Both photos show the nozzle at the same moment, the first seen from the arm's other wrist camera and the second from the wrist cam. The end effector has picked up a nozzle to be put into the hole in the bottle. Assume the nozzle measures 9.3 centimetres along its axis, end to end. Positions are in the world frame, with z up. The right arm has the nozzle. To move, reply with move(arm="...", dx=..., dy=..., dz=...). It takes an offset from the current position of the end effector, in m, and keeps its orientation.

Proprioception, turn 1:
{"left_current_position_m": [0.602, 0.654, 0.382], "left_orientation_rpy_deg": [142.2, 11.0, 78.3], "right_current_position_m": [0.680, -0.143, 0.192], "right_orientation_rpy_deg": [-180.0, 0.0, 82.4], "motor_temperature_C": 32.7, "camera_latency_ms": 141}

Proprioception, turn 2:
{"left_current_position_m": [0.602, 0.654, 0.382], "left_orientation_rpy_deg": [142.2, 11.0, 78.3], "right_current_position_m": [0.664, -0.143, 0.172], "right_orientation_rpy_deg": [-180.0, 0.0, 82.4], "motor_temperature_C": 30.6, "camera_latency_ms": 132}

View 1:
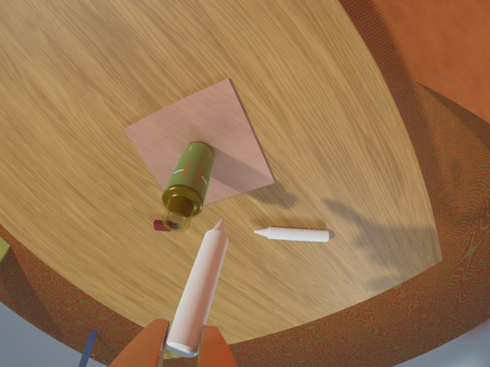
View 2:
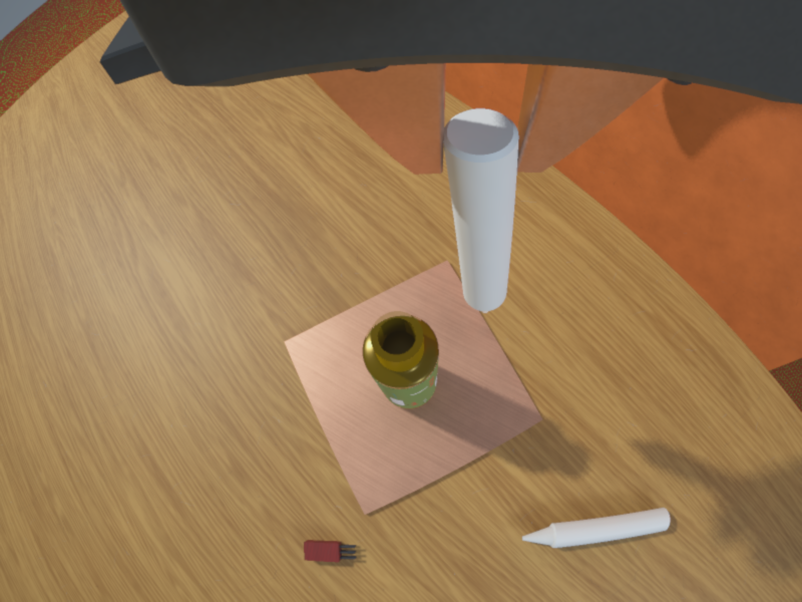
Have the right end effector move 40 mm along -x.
move(arm="right", dx=-0.040, dy=0.000, dz=0.000)
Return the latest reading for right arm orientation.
[-180.0, 0.0, 82.4]
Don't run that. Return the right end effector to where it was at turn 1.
move(arm="right", dx=0.016, dy=0.000, dz=0.020)
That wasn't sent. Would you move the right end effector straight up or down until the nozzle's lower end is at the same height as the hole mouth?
move(arm="right", dx=0.000, dy=0.000, dz=-0.003)
